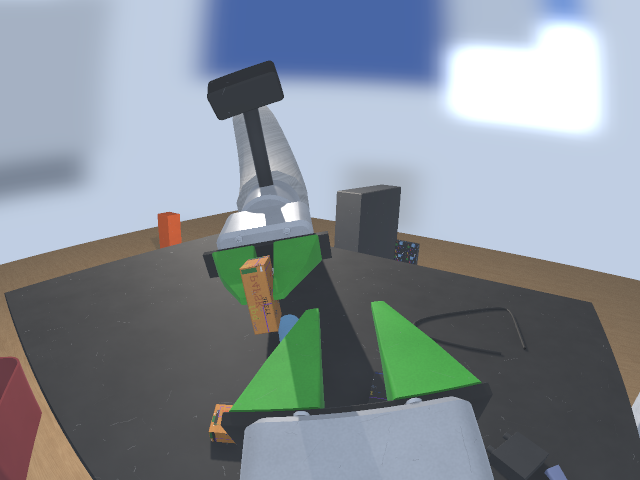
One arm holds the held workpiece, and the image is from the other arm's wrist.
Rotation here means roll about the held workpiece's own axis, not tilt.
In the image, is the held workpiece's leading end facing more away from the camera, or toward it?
toward
